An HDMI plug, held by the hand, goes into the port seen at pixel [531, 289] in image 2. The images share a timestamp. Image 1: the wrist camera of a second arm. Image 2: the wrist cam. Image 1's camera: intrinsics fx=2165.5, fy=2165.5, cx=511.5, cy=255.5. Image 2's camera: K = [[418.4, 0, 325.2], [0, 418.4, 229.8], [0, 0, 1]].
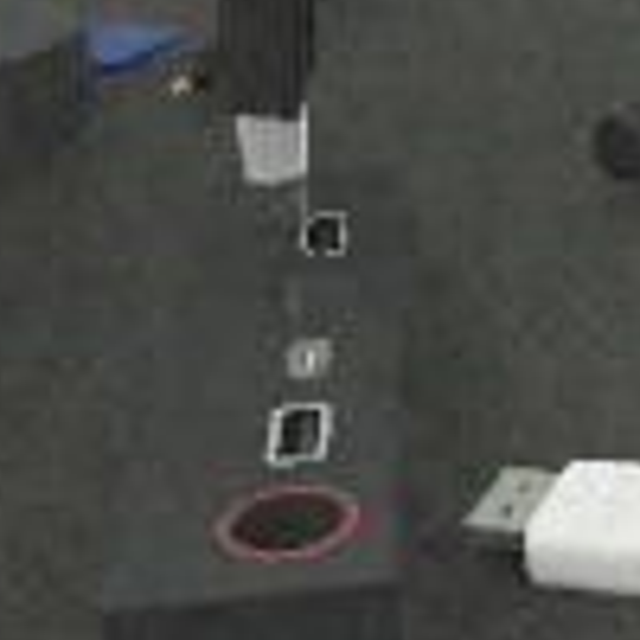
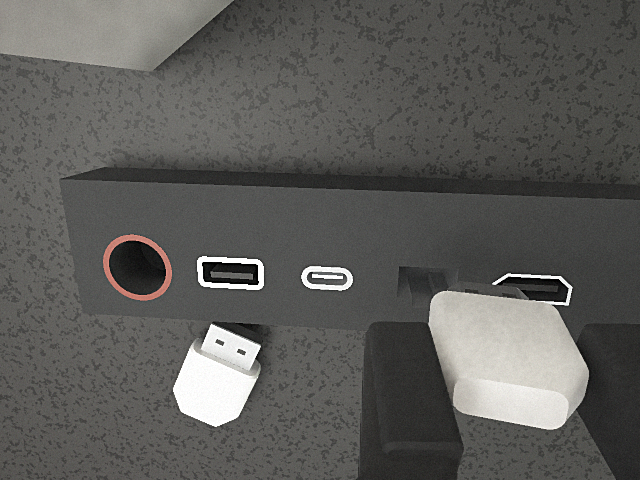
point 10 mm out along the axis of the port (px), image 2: (551, 312)
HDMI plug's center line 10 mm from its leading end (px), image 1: (277, 142)
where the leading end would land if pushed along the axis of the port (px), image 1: (299, 267)
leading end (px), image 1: (289, 202)
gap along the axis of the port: 10.2 mm

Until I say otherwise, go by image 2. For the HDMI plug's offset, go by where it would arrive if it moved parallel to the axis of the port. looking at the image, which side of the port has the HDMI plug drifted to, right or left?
left

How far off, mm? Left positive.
12.1 mm
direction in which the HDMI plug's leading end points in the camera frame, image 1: [0.10, 0.83, 0.55]

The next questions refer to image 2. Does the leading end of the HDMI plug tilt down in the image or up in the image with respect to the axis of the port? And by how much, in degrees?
1° down
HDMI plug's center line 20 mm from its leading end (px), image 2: (498, 354)
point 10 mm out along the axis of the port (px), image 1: (314, 170)
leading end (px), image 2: (486, 294)
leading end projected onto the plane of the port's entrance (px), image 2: (473, 272)
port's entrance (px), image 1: (323, 232)

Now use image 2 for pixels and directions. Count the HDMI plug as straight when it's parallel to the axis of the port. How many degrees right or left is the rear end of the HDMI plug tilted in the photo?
10° left.
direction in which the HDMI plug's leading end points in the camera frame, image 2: [0.27, -0.28, 0.92]

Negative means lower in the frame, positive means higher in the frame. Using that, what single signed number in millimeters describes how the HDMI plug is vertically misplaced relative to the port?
+3.2 mm

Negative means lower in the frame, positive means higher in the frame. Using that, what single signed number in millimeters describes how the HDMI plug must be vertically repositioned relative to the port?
-3.2 mm

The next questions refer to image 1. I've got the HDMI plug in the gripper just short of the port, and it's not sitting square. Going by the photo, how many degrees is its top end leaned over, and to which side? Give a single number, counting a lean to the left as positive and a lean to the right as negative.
2°

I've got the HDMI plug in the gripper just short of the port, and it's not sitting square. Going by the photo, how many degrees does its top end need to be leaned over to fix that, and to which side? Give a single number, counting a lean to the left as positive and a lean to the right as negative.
-2°
